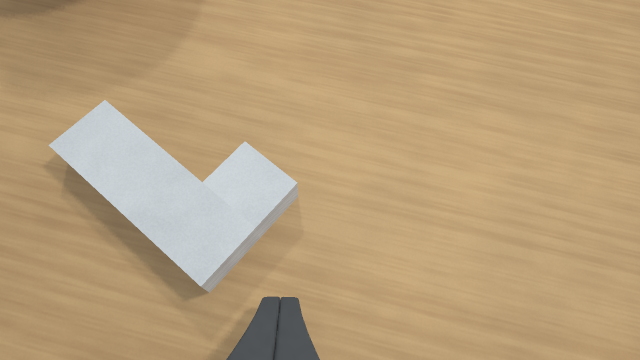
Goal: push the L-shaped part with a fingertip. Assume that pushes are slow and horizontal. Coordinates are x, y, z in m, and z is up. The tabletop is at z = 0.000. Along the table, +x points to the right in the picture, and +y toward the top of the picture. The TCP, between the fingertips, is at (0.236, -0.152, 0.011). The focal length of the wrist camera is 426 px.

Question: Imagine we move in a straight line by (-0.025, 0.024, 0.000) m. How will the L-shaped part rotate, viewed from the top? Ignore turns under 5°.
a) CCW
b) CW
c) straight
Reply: c
